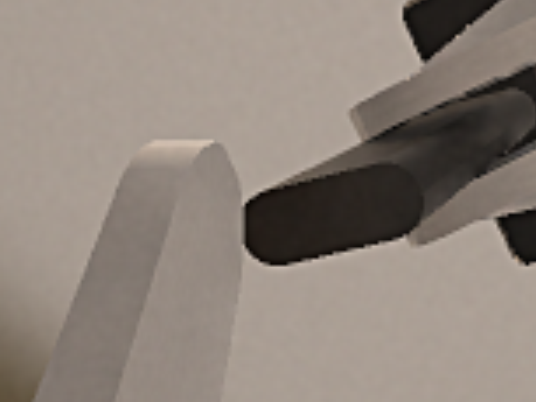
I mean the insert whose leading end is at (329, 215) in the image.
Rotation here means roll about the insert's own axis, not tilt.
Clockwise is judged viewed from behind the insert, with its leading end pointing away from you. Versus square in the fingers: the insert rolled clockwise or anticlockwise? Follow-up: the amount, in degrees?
12 degrees anticlockwise
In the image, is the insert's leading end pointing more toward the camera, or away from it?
toward
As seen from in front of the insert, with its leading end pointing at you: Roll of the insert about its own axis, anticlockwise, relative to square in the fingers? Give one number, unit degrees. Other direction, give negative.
-12
